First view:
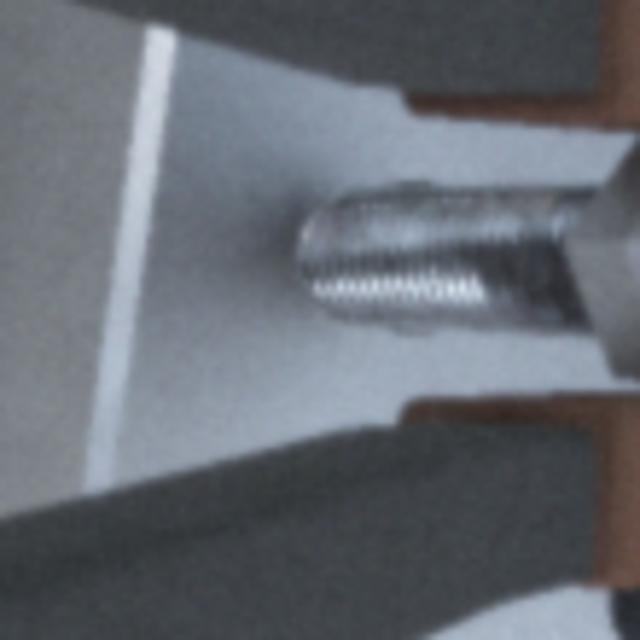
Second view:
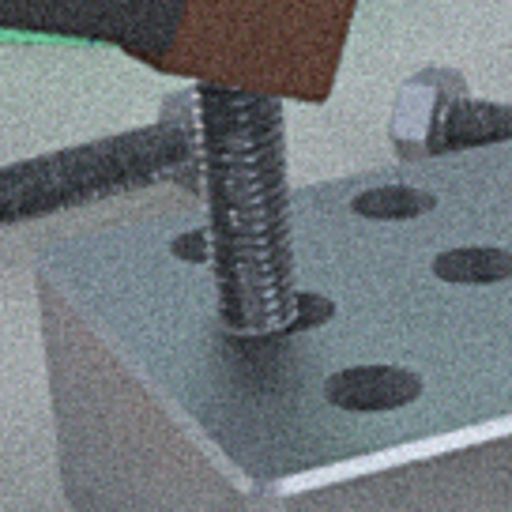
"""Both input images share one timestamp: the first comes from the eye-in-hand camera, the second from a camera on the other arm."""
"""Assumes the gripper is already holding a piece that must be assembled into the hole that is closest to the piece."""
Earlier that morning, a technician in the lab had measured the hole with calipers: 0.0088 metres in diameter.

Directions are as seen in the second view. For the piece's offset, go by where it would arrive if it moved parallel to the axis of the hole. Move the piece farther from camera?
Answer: Yes

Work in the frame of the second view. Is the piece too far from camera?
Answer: No

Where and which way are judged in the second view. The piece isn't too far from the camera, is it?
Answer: No, it isn't.

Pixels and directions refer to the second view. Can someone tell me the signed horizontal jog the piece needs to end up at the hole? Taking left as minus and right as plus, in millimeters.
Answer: +3 mm

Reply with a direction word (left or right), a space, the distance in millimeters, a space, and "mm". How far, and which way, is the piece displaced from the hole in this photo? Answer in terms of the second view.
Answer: left 3 mm

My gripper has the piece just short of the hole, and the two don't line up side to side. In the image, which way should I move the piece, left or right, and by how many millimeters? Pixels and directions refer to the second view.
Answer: Right, 3 mm
